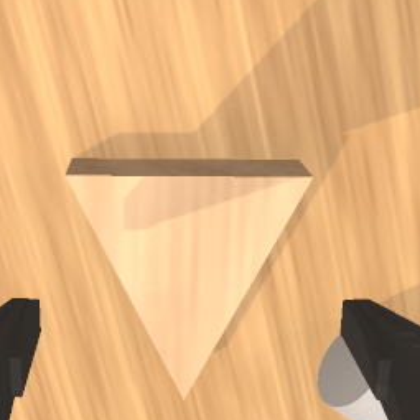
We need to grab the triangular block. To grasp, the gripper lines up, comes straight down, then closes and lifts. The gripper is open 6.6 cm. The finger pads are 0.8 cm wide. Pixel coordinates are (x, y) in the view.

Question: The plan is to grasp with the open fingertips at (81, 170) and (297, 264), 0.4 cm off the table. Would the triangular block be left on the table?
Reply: Yes.
